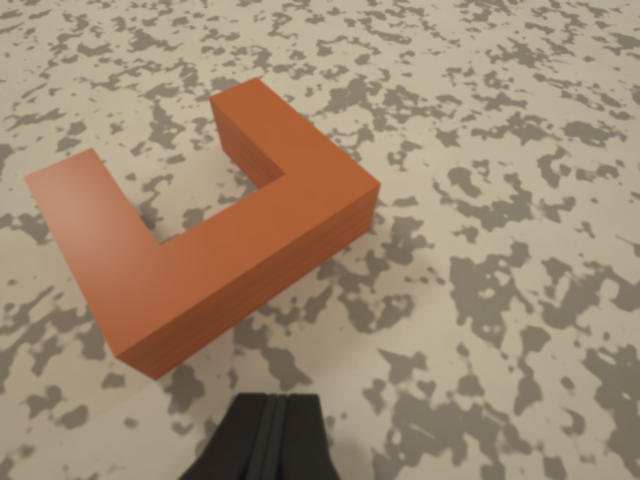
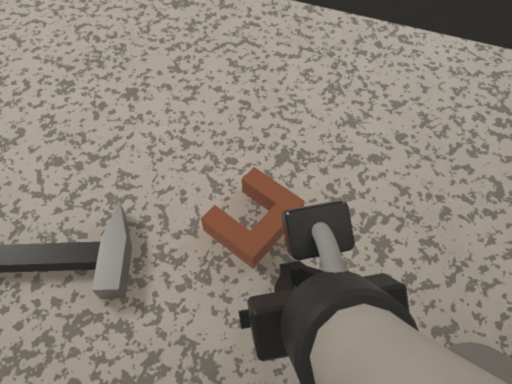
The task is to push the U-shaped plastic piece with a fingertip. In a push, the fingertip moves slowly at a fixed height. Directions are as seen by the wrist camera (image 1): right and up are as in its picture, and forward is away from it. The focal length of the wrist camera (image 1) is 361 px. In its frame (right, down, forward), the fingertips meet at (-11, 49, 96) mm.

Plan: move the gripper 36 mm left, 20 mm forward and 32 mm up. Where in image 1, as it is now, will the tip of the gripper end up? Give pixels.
(172, 291)

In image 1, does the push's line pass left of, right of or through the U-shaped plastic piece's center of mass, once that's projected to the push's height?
Left of it

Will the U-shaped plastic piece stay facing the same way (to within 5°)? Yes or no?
No
